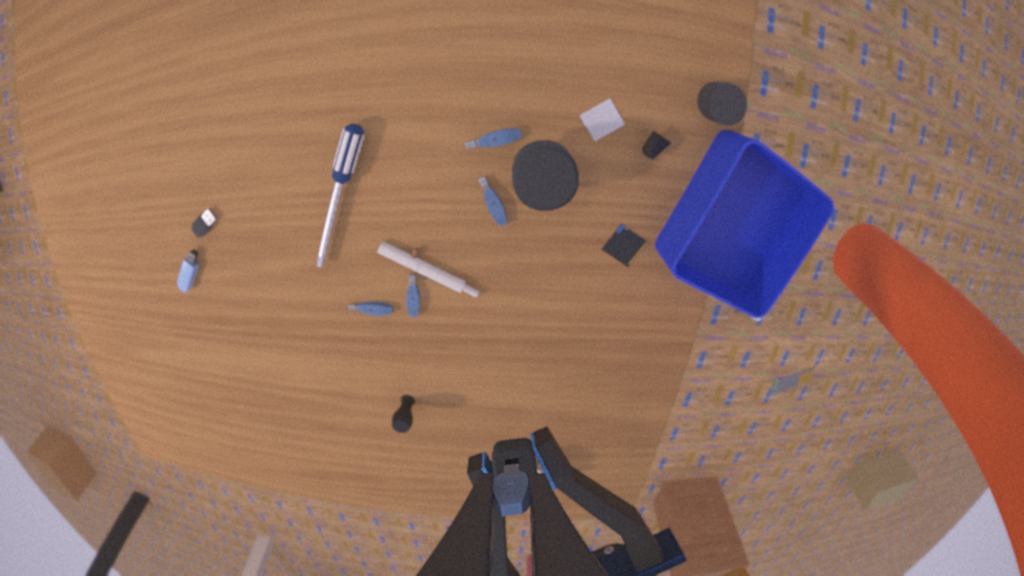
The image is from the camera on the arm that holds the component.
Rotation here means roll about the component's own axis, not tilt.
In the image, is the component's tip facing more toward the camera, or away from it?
Away
